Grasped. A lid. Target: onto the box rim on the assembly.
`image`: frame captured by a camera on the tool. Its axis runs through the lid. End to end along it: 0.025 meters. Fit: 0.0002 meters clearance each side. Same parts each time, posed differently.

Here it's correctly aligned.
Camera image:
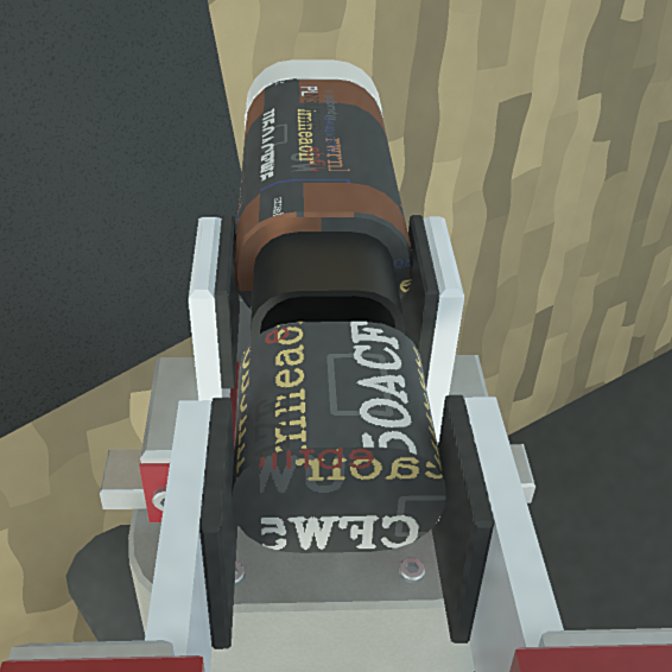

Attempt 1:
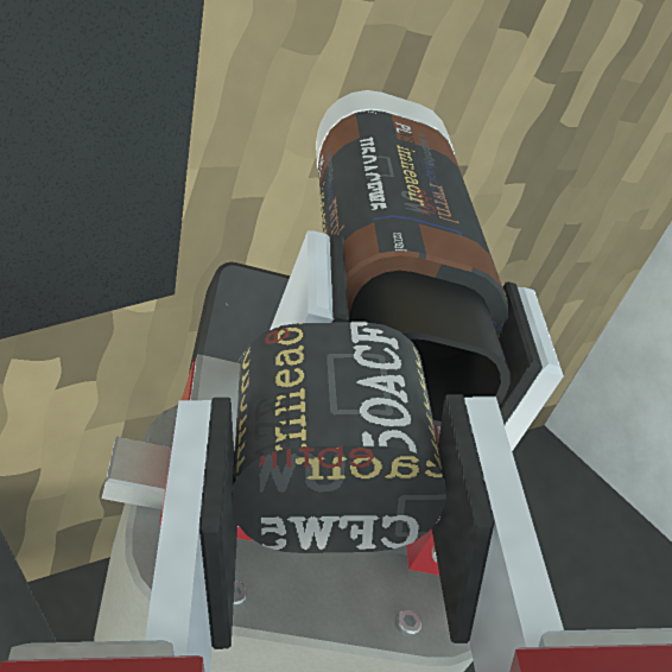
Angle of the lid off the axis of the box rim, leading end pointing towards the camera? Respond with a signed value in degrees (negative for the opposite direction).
0

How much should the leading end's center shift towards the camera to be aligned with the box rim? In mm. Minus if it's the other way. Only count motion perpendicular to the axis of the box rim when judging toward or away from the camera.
-7

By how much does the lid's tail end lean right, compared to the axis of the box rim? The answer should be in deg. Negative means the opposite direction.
0
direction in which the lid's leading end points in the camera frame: [-0.04, -0.60, 0.80]

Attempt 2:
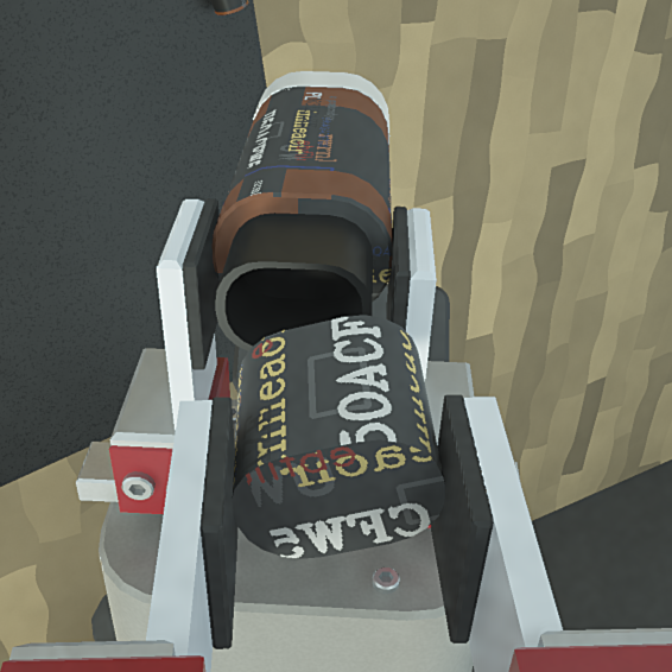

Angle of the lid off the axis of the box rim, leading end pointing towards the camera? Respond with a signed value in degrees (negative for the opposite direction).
4

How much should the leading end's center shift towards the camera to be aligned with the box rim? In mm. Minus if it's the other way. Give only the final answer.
4

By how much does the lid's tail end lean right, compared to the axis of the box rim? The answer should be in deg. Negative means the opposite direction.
6
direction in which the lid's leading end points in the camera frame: [-0.04, -0.61, 0.79]

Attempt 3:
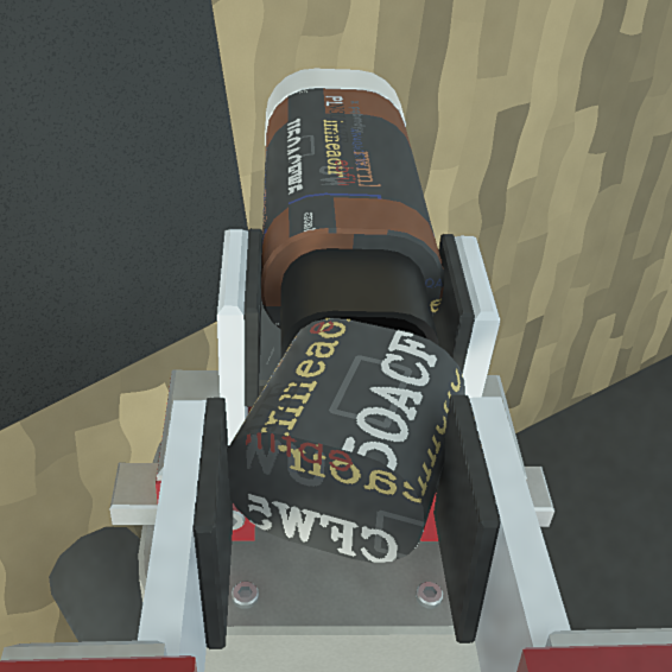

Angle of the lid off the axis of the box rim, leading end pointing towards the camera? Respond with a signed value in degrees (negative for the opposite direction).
-3

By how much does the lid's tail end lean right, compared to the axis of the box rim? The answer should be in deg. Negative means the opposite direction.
-21
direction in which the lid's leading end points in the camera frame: [0.32, -0.57, 0.76]
